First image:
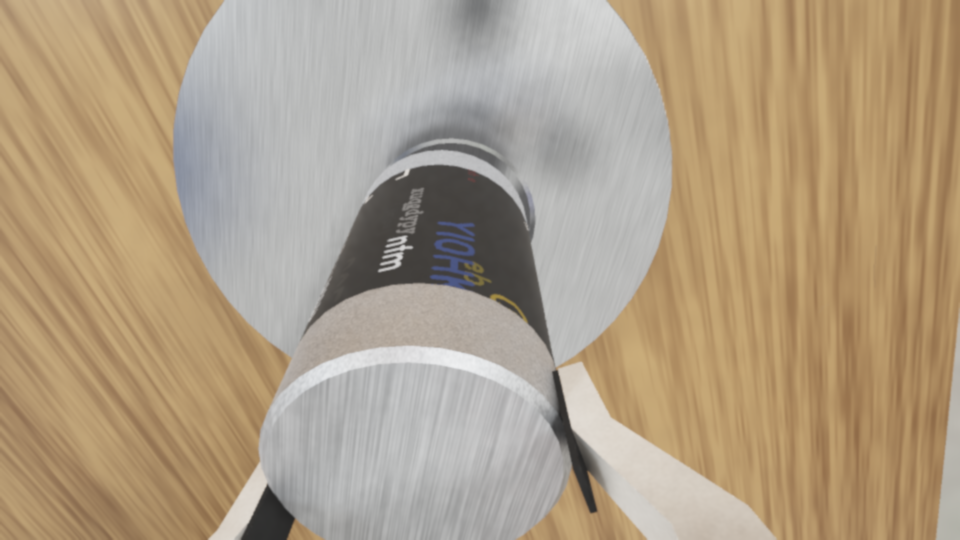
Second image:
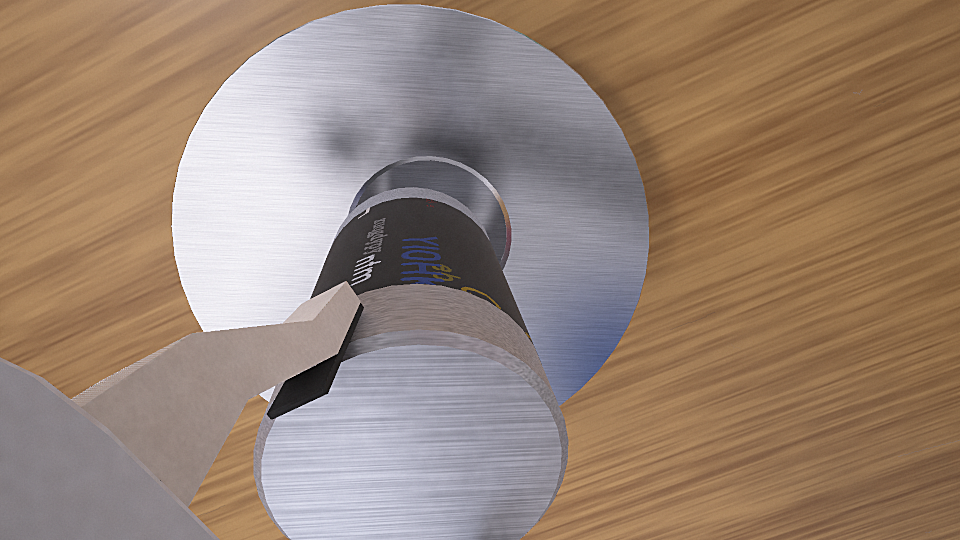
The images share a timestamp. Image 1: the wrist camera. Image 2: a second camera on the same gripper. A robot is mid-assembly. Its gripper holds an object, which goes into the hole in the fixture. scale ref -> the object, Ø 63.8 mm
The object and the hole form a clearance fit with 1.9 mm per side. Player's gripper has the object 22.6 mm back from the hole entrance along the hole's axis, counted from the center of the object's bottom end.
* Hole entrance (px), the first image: (452, 222)
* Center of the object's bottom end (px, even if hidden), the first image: (444, 228)
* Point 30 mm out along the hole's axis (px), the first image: (448, 250)
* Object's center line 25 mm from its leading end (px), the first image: (440, 260)
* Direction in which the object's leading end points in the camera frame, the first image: [-0.01, -0.50, 0.86]
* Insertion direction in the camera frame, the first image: [0.00, -0.43, 0.90]
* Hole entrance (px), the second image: (429, 238)
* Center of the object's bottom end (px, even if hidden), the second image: (413, 264)
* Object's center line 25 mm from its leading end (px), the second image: (413, 290)
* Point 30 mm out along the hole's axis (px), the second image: (425, 265)
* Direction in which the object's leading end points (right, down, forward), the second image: [-0.12, -0.37, 0.92]
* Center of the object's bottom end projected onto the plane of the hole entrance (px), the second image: (417, 244)
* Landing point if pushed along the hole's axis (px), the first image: (447, 209)
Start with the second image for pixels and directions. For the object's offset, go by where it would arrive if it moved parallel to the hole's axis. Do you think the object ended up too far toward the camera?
No
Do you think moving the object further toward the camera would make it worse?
No
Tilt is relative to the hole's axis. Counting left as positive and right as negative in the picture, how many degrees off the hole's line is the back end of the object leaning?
-4°
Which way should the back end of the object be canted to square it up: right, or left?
It should be canted left.
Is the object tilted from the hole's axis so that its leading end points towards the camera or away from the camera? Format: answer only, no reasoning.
Away
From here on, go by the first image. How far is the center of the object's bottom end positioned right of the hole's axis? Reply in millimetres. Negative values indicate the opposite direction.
-3.0
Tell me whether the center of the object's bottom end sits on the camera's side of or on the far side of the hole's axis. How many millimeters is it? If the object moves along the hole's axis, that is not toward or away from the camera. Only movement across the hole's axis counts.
5.4 mm to the camera's side
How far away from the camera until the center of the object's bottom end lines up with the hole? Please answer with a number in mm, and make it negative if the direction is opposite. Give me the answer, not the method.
5.4
